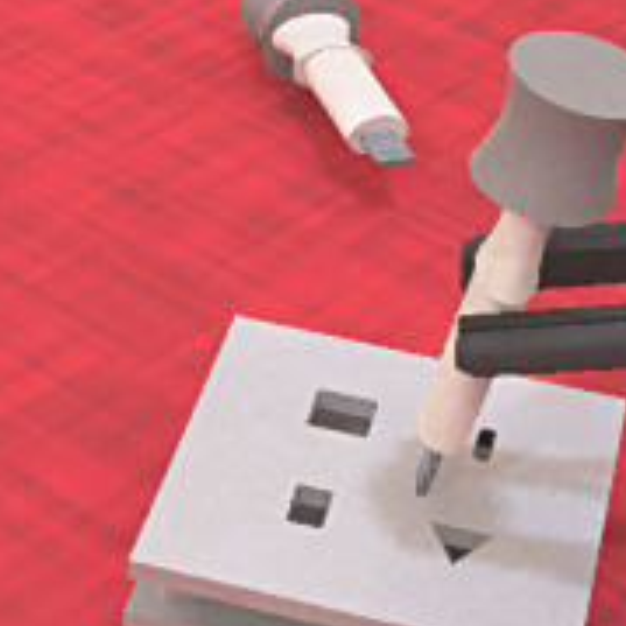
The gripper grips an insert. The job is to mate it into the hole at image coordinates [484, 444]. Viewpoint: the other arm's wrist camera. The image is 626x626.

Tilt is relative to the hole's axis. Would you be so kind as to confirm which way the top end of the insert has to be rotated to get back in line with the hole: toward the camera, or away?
Toward

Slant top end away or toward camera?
toward

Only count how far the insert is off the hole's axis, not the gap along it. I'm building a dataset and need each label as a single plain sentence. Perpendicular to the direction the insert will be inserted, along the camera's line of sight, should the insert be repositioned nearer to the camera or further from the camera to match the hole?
It should be repositioned further from the camera.

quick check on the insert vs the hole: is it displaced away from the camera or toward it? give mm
toward the camera, 10.7 mm

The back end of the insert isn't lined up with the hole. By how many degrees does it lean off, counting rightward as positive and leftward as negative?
+6°

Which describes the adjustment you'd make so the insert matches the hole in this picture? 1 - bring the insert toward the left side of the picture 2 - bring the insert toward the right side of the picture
2
